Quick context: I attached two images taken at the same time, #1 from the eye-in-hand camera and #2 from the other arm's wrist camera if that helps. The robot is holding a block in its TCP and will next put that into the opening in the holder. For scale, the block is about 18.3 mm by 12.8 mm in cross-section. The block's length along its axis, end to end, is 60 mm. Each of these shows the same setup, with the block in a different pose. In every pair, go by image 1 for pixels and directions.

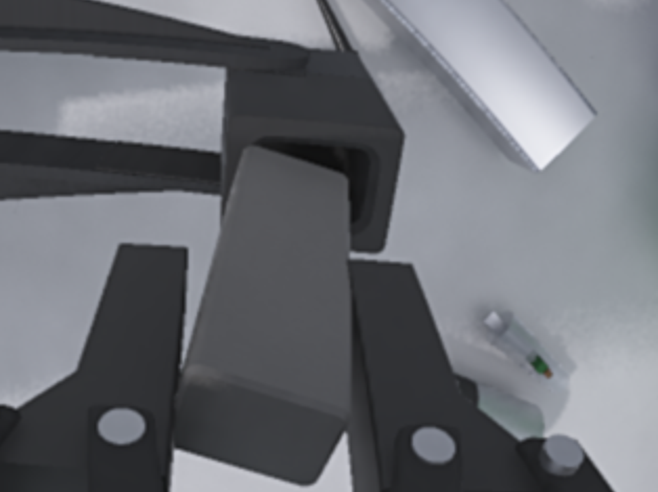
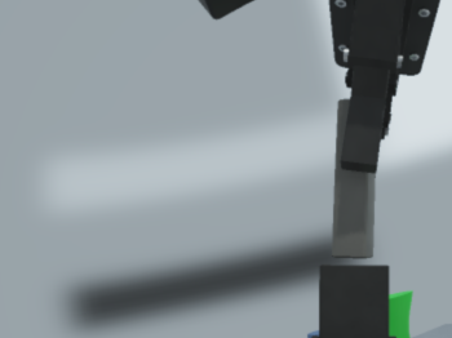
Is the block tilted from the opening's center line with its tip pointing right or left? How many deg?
Right, 7 degrees
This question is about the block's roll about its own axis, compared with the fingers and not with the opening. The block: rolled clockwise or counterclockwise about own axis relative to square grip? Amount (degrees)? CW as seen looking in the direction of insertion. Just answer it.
Clockwise, 12 degrees

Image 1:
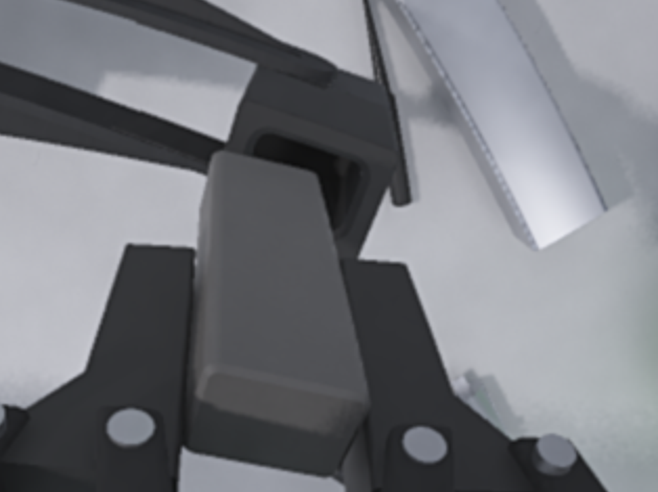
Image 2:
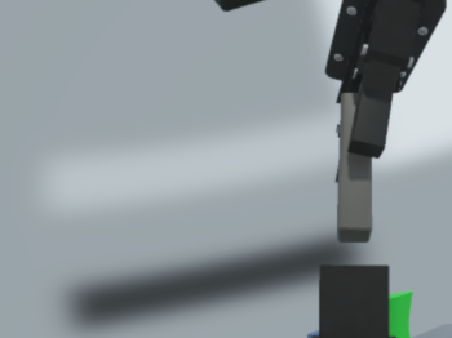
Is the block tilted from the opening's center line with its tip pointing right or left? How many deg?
Left, 8 degrees
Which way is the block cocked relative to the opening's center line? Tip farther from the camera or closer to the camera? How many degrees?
Closer, 1 degree
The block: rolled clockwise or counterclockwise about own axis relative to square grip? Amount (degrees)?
Clockwise, 10 degrees
